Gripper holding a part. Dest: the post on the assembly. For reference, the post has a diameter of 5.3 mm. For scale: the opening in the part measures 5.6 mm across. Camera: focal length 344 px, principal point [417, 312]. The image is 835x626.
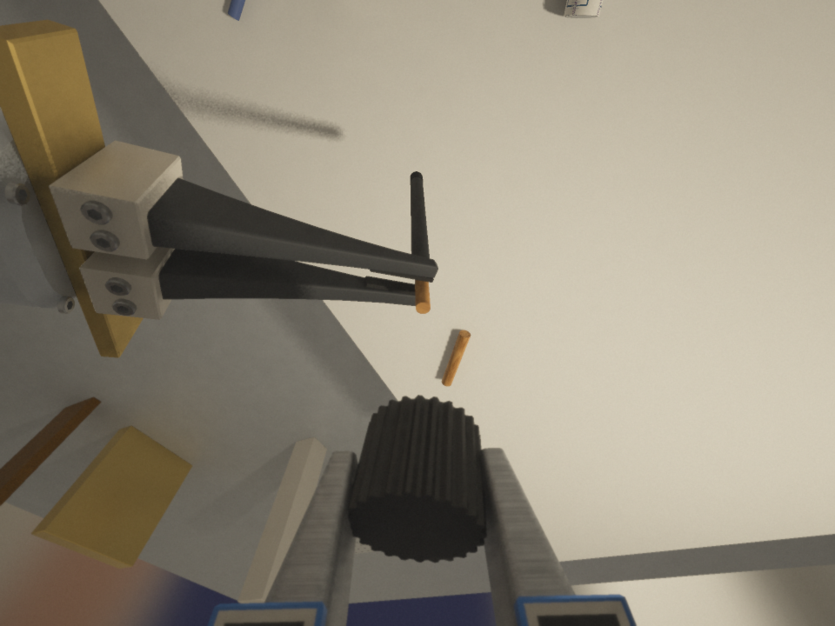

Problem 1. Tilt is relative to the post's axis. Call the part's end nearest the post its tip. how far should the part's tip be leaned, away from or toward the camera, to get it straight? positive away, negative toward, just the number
-6.6°
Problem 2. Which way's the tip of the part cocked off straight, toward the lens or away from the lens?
Away
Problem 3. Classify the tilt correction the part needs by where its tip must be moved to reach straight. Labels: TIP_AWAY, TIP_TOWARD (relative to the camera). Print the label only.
TIP_TOWARD
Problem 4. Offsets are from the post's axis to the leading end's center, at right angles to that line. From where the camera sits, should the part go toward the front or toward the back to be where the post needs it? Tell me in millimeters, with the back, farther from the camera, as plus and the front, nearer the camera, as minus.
-6 mm
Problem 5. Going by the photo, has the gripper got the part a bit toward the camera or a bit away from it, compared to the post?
A bit away from the camera, 6 mm.
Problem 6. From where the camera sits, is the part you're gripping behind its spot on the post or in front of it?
Behind
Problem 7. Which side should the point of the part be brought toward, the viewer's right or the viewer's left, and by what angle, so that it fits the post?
The viewer's left, 6.5°
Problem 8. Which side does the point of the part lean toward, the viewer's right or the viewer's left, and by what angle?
The viewer's right, 6.5°
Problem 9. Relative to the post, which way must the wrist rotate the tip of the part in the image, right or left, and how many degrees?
Left, 6.5 degrees
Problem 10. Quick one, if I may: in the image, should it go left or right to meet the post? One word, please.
right
